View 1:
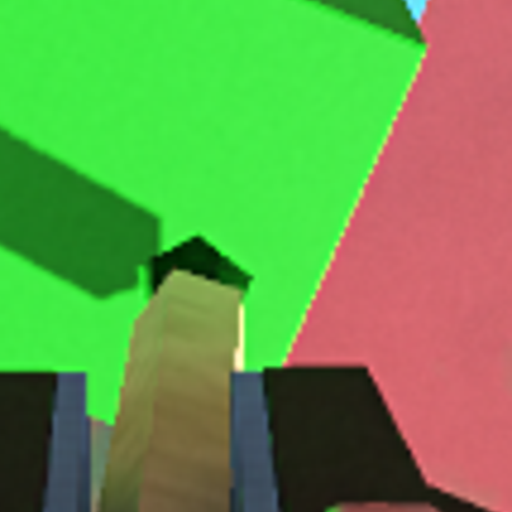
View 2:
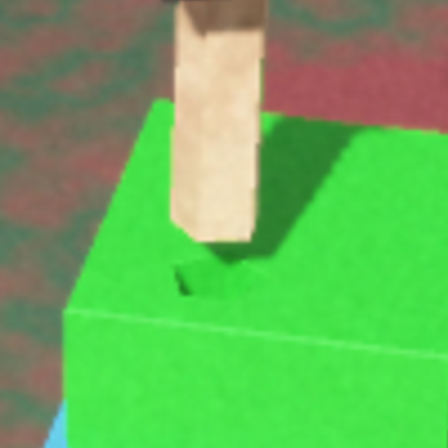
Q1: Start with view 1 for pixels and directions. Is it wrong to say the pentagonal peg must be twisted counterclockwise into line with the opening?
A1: Yes

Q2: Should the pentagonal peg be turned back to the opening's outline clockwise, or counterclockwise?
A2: clockwise

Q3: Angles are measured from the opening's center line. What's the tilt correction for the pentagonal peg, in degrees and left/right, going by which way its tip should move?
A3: 4° left

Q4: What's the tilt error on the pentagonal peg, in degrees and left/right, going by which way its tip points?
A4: 4° right

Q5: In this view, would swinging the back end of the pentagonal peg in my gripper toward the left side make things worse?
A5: Yes

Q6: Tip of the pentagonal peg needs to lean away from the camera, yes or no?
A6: No

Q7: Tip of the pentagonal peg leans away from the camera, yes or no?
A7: Yes

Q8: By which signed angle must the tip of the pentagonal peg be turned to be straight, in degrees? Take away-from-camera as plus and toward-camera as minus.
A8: -2°
